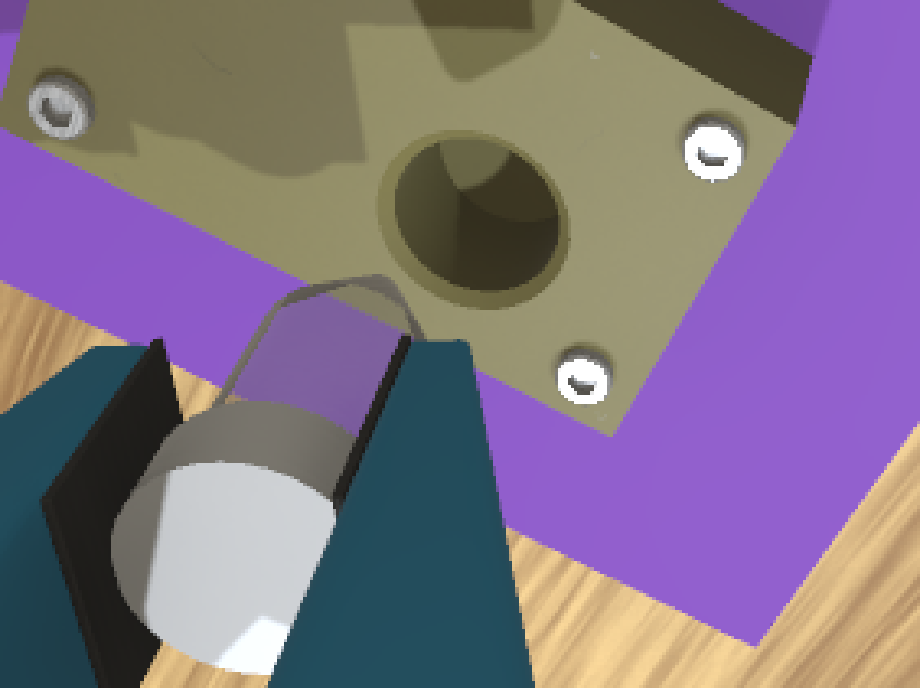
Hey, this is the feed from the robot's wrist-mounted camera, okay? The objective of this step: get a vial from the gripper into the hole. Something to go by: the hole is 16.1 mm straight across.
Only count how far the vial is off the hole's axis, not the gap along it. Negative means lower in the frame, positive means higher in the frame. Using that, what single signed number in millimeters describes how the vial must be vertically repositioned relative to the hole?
-3.4 mm

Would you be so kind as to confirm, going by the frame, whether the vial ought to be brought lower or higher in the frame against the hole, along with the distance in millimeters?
Lower, 3.4 mm

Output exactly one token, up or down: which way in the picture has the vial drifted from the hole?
up

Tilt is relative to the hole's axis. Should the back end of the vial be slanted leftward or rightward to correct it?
It should be slanted leftward.

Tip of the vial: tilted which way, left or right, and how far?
5° to the left

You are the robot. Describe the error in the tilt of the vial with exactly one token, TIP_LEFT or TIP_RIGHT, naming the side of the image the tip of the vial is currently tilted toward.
TIP_LEFT

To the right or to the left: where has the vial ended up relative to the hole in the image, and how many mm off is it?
To the left, 2.2 mm

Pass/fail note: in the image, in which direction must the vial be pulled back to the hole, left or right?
Right
